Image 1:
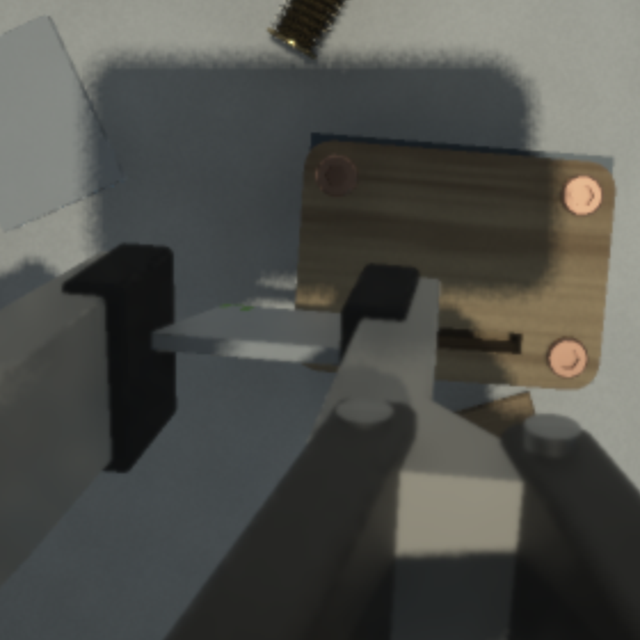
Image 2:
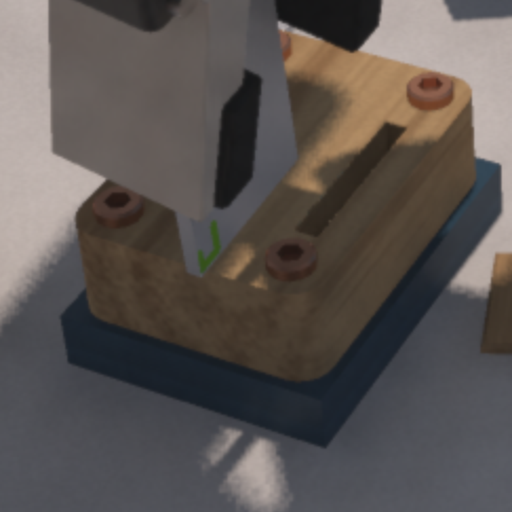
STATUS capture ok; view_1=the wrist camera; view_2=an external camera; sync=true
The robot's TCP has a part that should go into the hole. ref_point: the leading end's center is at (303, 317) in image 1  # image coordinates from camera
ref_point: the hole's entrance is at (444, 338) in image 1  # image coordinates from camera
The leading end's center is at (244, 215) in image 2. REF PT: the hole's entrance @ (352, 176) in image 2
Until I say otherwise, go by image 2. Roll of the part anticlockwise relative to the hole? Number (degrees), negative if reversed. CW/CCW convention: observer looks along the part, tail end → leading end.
0
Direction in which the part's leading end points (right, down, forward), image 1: [0.02, -0.08, 1.00]
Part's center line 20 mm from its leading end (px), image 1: (273, 335)
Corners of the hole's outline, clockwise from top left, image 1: (366, 322), (522, 333), (520, 354), (365, 342)
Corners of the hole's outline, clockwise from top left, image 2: (385, 120), (407, 126), (317, 236), (294, 229)
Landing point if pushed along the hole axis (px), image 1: (312, 309)

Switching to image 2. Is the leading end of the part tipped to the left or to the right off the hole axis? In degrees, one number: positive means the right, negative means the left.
+2
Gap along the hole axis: 9 mm
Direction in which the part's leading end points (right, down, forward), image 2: [0.04, 0.81, 0.59]
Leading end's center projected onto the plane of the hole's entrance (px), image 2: (250, 267)
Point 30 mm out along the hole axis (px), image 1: (439, 375)

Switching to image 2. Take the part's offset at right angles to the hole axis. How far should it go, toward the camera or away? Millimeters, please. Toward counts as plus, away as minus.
-16 mm

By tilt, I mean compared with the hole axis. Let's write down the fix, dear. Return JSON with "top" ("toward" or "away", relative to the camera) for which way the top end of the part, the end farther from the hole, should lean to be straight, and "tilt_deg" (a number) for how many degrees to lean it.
{"top": "away", "tilt_deg": 2}

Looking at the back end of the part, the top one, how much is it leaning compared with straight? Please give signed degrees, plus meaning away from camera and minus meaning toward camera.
-2°
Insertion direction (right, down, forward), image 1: [-0.02, -0.10, 0.99]
